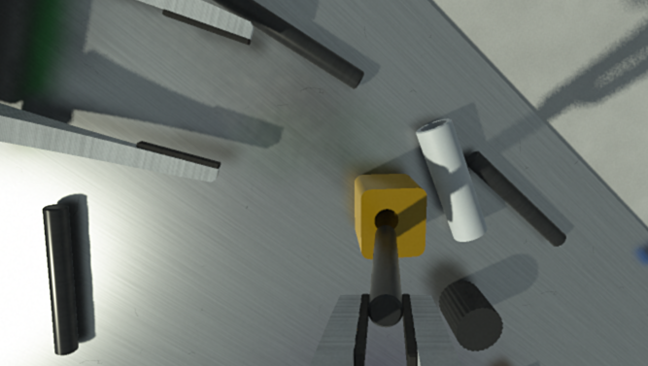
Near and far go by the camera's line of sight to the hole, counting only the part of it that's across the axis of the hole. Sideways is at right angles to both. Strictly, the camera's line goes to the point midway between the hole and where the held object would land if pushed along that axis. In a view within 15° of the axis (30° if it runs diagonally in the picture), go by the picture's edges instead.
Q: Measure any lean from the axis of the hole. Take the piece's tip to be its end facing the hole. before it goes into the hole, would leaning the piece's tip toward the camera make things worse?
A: no
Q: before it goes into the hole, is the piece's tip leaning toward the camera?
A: no
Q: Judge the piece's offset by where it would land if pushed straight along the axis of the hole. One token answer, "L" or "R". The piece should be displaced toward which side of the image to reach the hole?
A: R
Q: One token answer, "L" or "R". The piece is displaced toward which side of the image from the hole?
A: L
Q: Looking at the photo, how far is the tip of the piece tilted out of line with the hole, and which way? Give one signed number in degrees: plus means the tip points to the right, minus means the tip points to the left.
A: 6.5°
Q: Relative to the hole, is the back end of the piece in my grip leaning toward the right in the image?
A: No
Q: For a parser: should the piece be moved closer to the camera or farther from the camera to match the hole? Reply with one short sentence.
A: It should be moved closer to the camera.
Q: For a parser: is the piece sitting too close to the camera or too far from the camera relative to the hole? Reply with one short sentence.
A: It is too far from the camera.
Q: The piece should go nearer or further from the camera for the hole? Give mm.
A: Nearer, 5.3 mm.
